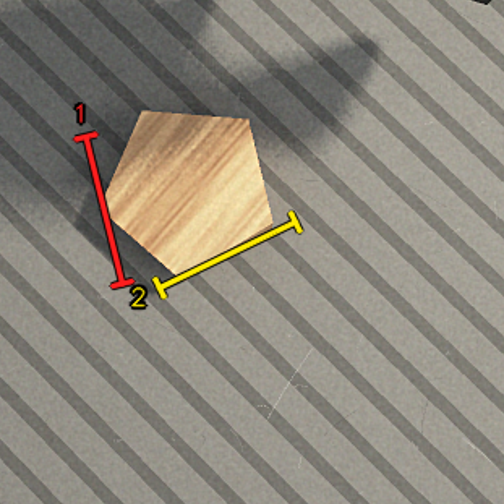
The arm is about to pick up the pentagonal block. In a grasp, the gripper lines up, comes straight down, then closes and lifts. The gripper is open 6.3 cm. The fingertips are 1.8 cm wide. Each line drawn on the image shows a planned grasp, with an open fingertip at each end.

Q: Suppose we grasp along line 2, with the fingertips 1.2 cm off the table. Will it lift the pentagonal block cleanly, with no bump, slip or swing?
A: Yes.
